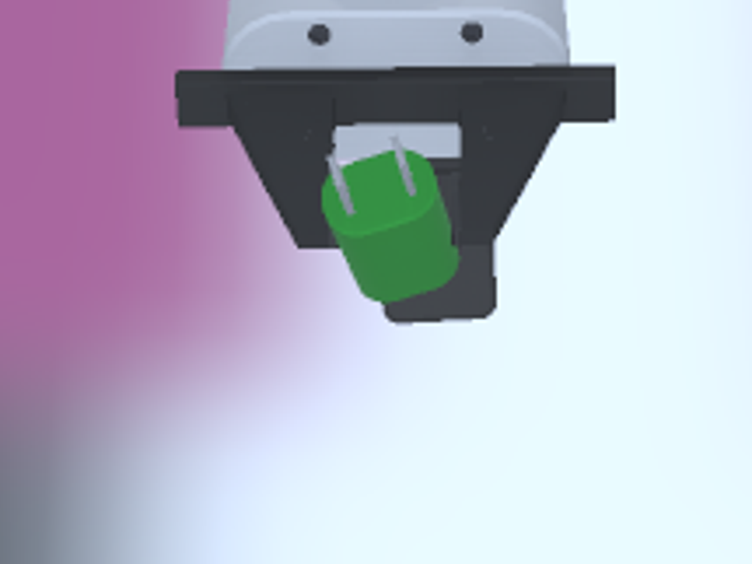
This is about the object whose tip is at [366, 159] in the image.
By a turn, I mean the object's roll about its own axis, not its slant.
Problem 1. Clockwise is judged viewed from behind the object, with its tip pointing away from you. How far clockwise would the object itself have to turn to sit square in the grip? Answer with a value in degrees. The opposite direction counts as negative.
-16

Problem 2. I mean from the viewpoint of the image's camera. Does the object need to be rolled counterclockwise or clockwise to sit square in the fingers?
clockwise

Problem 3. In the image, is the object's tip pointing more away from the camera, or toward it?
toward
